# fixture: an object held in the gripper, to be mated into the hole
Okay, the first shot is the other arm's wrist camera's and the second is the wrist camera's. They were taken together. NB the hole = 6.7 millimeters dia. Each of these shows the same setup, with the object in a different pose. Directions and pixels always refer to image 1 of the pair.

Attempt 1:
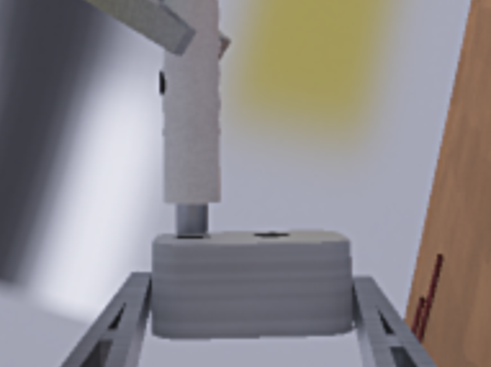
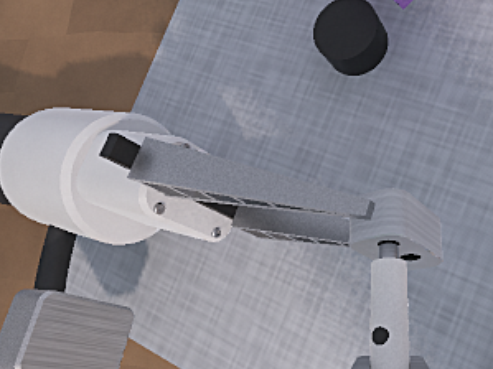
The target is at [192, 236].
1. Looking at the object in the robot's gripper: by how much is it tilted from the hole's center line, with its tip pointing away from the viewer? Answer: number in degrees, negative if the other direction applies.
0.0

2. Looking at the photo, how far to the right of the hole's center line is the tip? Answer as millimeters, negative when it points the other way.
0.0

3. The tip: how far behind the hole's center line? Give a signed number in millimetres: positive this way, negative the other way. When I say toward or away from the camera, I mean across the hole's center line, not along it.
0.0

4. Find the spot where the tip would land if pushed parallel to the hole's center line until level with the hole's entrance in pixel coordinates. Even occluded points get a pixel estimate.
[192, 236]

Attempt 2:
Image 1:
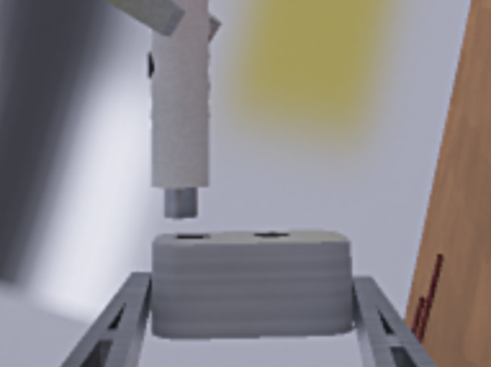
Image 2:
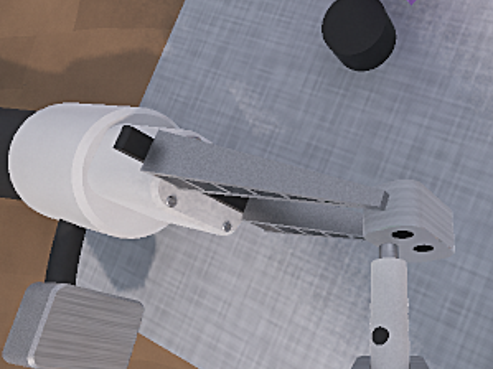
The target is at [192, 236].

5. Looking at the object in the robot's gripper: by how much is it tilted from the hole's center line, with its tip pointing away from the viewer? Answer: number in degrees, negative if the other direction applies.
0.0

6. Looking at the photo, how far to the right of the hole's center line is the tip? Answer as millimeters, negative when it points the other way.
-2.2

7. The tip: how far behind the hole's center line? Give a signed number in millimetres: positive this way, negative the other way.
-3.9

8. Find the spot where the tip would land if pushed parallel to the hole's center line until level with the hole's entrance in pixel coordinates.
[180, 239]

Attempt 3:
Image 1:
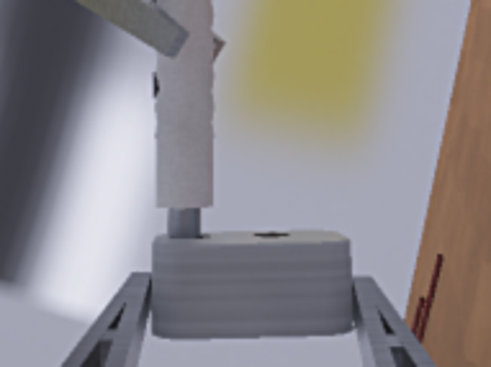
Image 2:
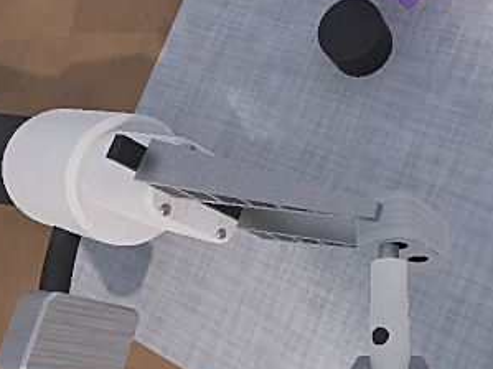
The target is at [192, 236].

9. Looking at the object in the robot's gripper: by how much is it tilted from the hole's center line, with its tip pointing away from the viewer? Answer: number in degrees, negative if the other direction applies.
+0.1

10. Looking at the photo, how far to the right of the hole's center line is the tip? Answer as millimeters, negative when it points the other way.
-1.5

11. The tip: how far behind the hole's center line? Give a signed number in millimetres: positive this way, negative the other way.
-2.1

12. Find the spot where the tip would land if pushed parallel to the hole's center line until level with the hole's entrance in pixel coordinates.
[184, 237]

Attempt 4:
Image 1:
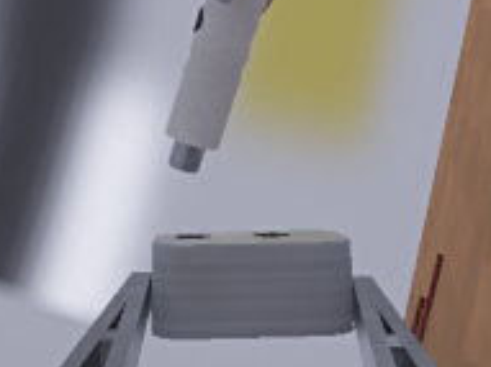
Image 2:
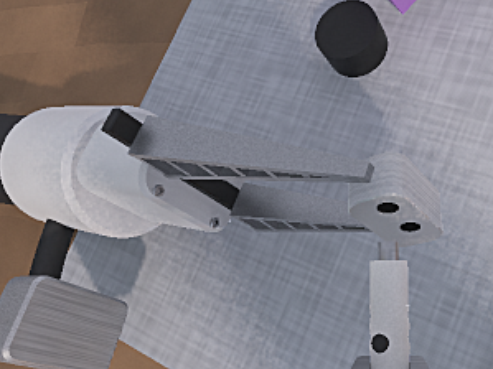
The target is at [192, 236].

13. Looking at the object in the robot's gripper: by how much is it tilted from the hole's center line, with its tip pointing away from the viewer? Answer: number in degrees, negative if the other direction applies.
+10.2

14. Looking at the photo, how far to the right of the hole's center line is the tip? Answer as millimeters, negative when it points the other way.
-1.7

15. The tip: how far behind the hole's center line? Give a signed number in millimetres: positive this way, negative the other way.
+1.1

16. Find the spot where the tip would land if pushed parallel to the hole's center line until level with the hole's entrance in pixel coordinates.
[183, 236]

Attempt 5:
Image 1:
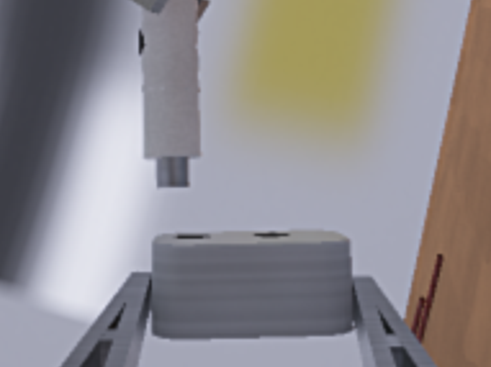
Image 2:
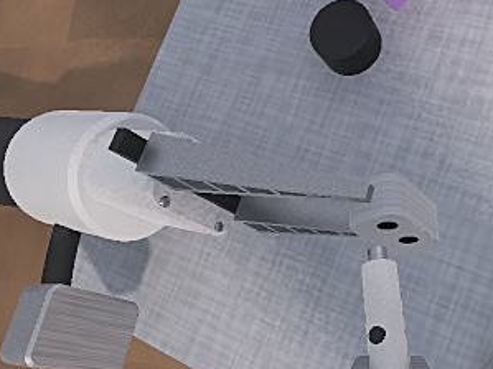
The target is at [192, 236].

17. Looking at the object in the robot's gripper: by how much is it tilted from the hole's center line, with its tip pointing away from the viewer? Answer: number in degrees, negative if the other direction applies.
-5.6

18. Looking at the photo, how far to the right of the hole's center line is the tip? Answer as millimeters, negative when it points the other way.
-3.6

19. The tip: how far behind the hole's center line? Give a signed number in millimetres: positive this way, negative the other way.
-2.2

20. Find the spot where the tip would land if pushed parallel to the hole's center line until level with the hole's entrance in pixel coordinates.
[173, 238]

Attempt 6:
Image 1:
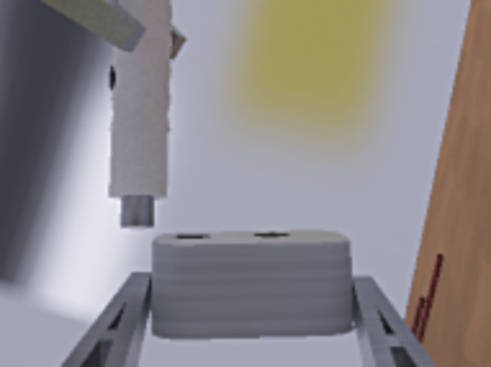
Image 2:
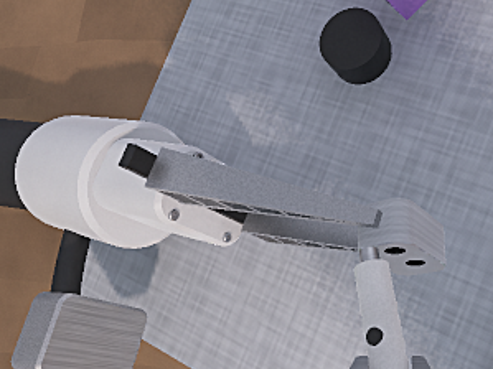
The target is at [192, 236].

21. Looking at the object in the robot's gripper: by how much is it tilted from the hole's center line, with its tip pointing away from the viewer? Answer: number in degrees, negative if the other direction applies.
-10.6

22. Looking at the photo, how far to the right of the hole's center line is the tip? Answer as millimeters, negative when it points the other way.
-10.5

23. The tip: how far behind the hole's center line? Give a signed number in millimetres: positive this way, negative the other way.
-3.9

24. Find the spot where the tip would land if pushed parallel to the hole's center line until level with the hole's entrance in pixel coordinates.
[136, 240]
